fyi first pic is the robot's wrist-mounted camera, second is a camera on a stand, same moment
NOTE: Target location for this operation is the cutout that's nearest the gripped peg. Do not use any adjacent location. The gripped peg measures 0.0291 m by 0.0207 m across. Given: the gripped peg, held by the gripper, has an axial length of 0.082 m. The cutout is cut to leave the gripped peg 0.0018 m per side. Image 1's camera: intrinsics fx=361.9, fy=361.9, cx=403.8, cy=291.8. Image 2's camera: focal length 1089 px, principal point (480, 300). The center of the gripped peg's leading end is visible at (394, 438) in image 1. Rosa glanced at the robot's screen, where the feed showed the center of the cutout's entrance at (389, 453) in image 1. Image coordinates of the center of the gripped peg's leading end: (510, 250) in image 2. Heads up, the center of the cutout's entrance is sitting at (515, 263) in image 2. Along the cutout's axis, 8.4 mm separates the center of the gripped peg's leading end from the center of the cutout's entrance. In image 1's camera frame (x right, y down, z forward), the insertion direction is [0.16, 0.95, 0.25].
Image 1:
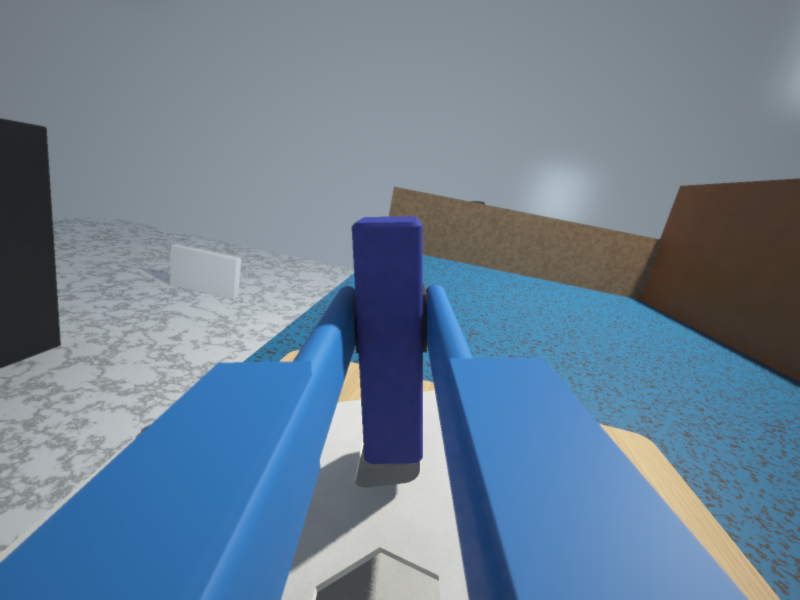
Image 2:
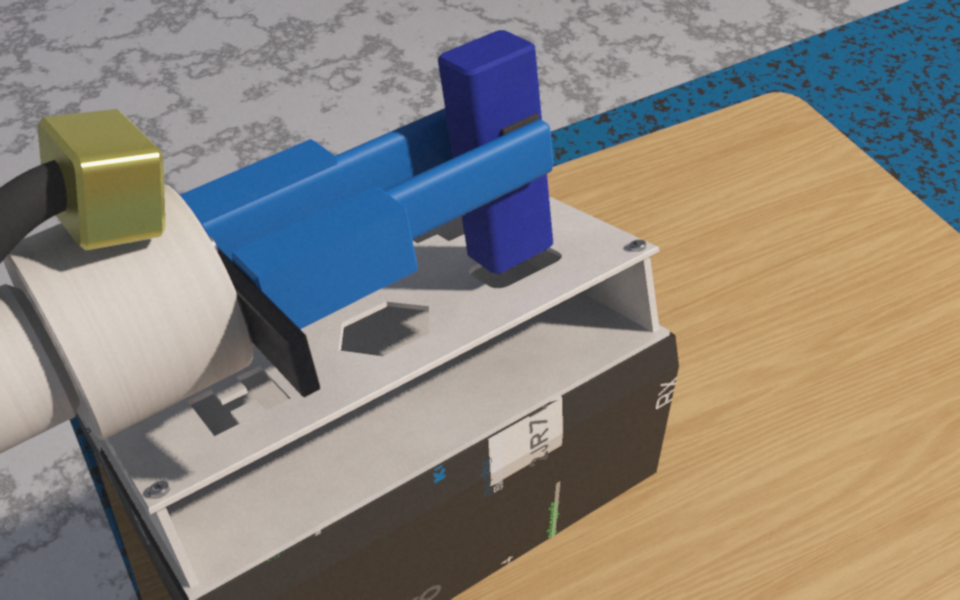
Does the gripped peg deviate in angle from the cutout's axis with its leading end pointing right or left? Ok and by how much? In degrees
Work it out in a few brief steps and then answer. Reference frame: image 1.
Leading end at (394, 438)
50 mm back along its center line: (390, 313)
If it were straight, that would be at (370, 315)
The difference has a component of 19.9 px right
At about 2.91 px/mm, that's 19.9 / 2.91 = 6.8 mm
Its tail end leans asin(6.8 / 50) = 8° that way, so its leading end points left
=> 8 degrees left
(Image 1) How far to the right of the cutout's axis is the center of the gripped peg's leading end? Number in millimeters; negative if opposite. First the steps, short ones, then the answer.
Leading end at (394, 438), cutout at (389, 453)
Gap along the axis ≈ 8.4 mm
Pushed straight in, it lands at (397, 457)
Its miss has a component of 7.9 px right
Scale that way ≈ 2.58 px/mm
Offset = 7.9 / 2.58 = 3.1 mm
=> 3.1
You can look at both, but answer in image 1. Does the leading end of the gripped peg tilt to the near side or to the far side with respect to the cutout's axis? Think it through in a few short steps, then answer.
If it were straight, the gripped peg would be seen about 54° from end-on
It's seen about 53° from end-on
Its tail end leans 54 - 53 = 1° to the near side, so its leading end points to the far side
=> far side
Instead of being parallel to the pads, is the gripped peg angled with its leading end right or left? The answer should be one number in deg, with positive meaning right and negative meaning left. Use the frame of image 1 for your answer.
0
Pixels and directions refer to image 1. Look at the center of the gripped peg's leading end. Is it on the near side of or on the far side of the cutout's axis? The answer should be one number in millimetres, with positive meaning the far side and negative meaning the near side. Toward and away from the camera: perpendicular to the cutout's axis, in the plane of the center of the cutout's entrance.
-3.5
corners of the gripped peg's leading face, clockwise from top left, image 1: (373, 418), (417, 417), (420, 463), (366, 464)
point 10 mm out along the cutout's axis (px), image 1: (384, 431)
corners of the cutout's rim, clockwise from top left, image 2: (463, 270), (531, 237), (567, 256), (497, 291)
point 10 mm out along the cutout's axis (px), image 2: (510, 241)
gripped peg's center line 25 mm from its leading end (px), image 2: (503, 194)
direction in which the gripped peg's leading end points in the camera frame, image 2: [0.12, 0.79, 0.61]
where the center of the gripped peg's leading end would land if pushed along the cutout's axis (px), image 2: (514, 269)
